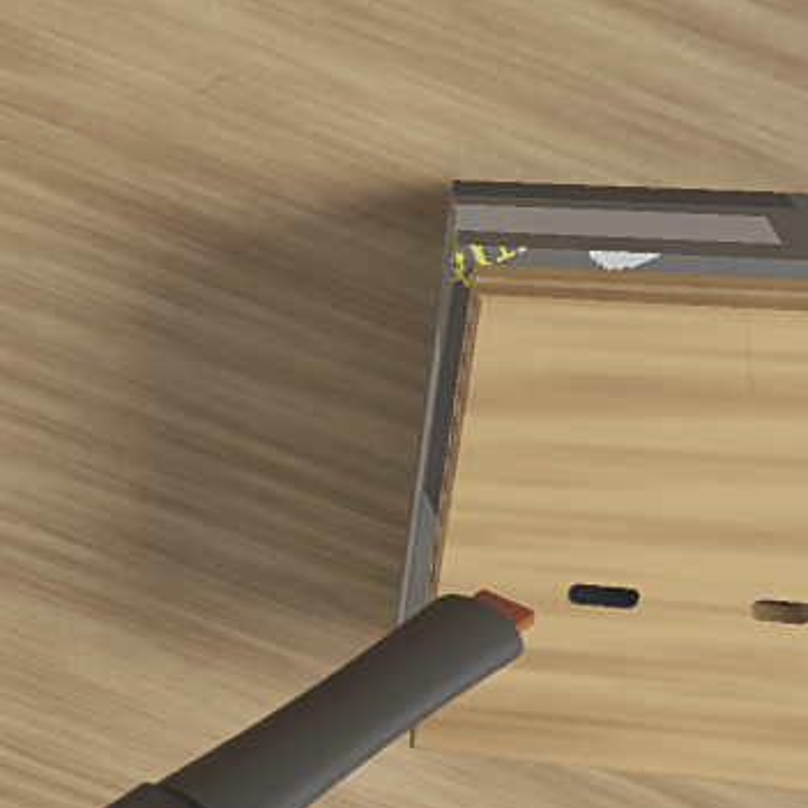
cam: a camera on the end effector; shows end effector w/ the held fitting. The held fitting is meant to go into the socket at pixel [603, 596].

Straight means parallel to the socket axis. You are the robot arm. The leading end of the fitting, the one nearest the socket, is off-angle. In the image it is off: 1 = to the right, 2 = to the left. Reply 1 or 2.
1
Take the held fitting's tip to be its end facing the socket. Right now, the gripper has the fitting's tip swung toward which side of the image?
Right
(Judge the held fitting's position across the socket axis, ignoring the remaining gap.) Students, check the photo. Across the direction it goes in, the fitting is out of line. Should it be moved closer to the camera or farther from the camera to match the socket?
Farther
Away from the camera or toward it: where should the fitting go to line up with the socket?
Away from it
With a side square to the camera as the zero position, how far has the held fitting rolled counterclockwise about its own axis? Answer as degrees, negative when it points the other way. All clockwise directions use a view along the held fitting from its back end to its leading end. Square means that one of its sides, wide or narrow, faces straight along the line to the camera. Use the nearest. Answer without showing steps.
36
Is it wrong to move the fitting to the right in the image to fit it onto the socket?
No
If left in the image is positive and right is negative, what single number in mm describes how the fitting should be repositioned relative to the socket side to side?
-8.0 mm
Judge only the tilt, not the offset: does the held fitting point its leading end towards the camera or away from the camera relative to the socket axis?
Away
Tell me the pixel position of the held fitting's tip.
(507, 605)
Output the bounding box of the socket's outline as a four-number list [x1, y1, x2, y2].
[569, 585, 637, 607]
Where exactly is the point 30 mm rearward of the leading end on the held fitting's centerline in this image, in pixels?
(280, 764)
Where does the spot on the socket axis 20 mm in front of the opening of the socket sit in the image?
(628, 725)
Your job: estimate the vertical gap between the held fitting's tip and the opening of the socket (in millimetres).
16.3 mm
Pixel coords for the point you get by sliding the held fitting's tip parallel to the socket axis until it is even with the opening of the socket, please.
(498, 510)
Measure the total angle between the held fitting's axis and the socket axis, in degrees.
35 degrees
